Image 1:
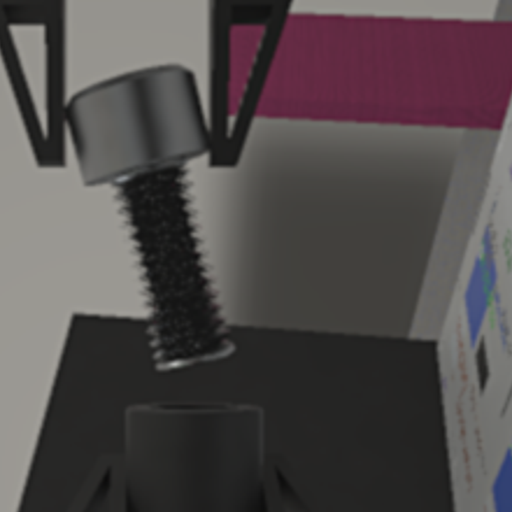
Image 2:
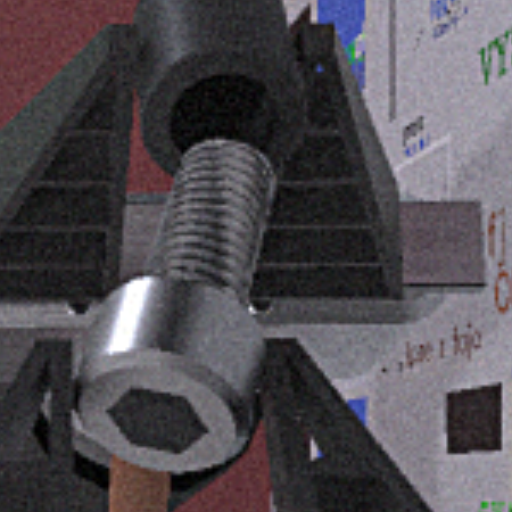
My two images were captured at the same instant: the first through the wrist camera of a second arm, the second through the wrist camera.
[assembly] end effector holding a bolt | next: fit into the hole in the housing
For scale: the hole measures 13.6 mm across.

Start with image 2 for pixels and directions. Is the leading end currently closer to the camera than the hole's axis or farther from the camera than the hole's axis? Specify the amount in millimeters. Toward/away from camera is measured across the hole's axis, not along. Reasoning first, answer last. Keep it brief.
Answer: Image 2: leading end at (226, 175), hole at (223, 121)
Image 1: leading end at (196, 360), hole at (194, 407)
Let g be the gap along the axis, d the offset away from image 2's camera, and s the offset to the right in image 2
s ≈ -0.6 mm
In image 2 it looks 6.3 mm out along the axis: 0.55 g + 0.84 d = 6.3
In image 1 it looks 6.9 mm out along the axis: 1.0 g - 0.06 d + 0.02 s = 6.9
Solving: g = 7.1 mm, d = 2.9 mm
Answer: 2.9 mm farther
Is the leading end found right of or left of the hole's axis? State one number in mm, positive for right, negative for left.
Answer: -0.6
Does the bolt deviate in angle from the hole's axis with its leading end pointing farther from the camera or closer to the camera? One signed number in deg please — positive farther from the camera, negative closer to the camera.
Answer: -2
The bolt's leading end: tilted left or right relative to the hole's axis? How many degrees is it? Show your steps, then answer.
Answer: Leading end at (226, 175)
30 mm back along its center line: (175, 355)
If it were straight, that would be at (252, 342)
The difference has a component of 78.0 px left
At about 9.57 px/mm, that's 78.0 / 9.57 = 8.2 mm
Its back end leans asin(8.2 / 30) = 16° that way, so its leading end points right
Answer: 16° right
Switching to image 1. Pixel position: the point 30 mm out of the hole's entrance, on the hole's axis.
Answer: (195, 201)
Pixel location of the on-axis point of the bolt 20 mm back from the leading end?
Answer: (161, 223)
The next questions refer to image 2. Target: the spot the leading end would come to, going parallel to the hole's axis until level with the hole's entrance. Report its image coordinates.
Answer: (221, 142)
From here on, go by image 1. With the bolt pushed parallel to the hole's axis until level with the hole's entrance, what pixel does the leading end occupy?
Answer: (195, 408)
